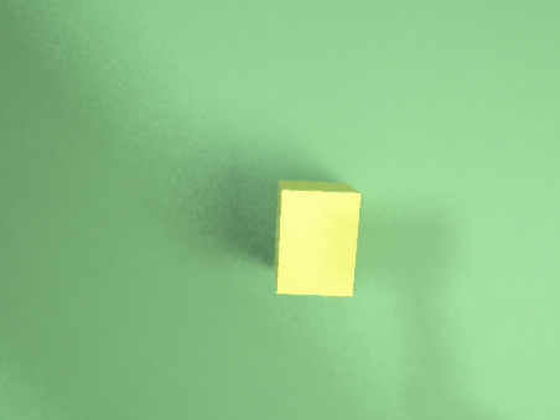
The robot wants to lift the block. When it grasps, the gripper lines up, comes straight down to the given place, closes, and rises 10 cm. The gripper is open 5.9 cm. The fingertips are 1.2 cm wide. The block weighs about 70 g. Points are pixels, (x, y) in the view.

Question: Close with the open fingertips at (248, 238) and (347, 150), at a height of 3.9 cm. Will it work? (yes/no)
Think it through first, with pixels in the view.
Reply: Way in: clear.
The fingers overlap it by 0.9 cm from their tips.
They meet a corner or a slope.
That's too steep for friction to hold.
Answer: no
